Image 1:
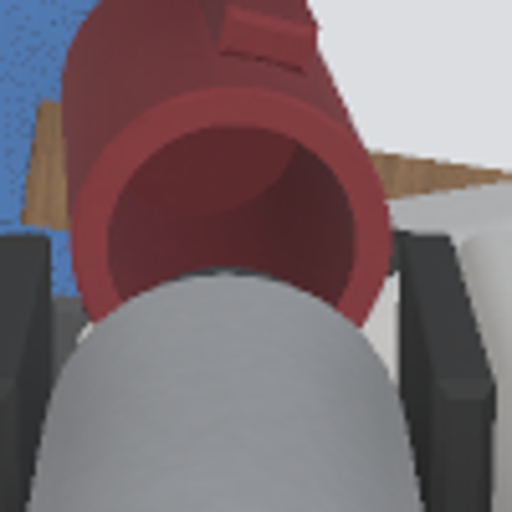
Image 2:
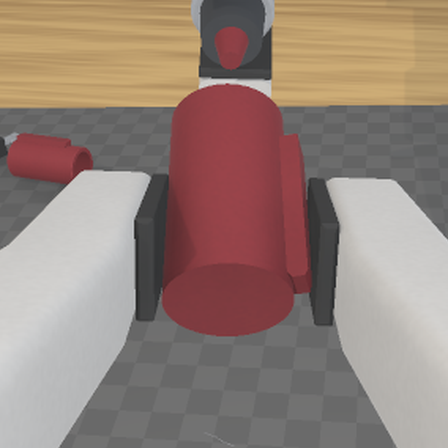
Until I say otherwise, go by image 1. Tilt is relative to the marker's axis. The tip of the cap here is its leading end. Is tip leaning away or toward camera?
away

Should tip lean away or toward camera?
toward

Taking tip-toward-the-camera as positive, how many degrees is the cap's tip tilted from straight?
-2 degrees

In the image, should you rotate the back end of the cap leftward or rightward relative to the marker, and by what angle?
Rightward, 4°
